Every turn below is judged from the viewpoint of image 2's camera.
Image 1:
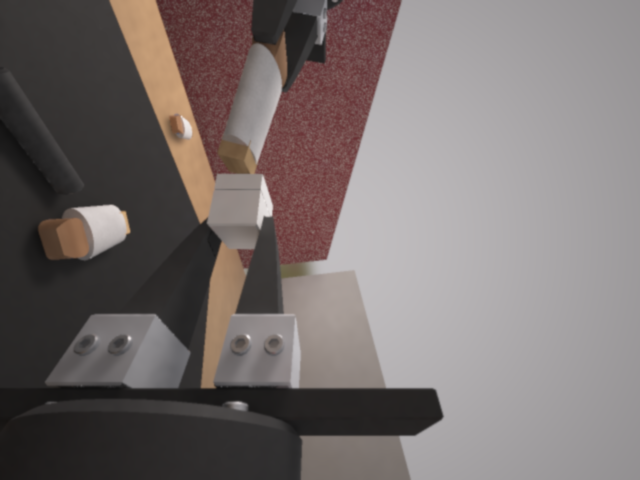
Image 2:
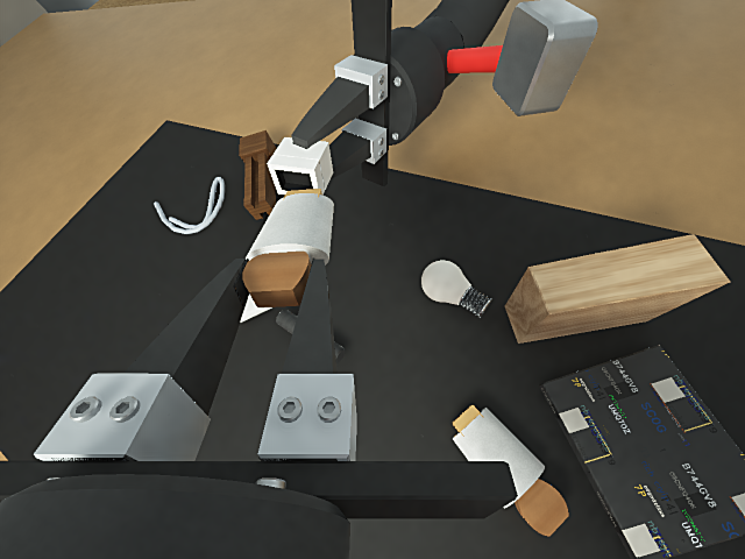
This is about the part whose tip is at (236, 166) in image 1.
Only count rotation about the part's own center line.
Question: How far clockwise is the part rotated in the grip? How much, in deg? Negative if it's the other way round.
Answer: -4.8
